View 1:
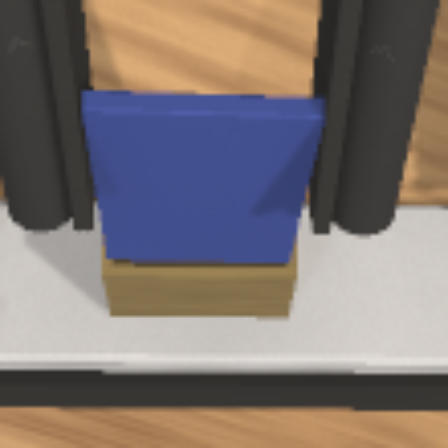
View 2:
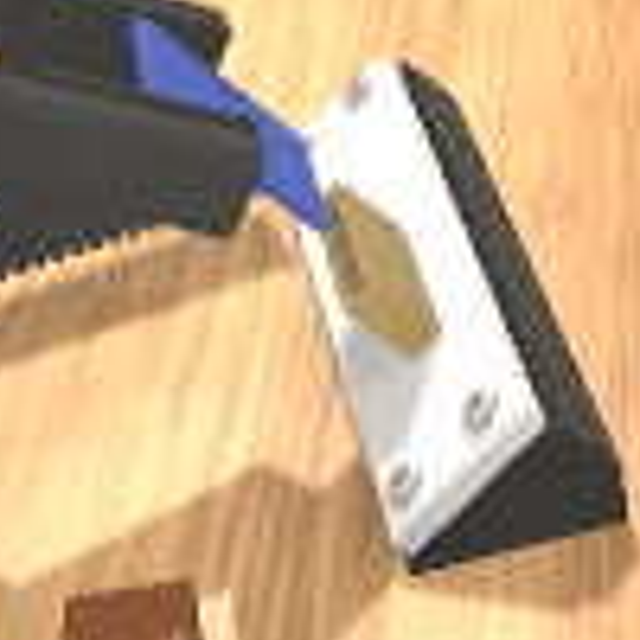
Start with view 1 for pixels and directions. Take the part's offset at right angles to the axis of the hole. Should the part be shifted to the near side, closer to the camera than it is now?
No

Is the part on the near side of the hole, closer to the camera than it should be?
Yes
